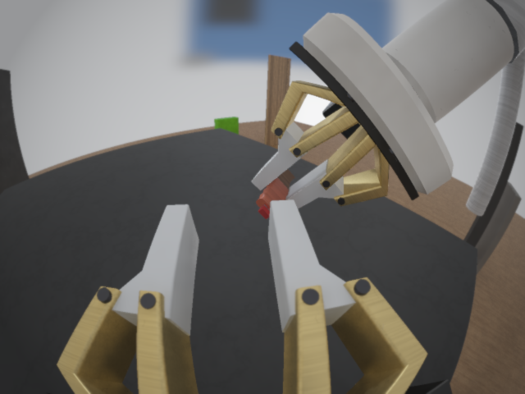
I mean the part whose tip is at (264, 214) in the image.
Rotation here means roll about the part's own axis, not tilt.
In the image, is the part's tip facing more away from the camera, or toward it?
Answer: toward

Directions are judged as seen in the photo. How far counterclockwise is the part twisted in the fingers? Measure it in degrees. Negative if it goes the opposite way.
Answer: -2.4
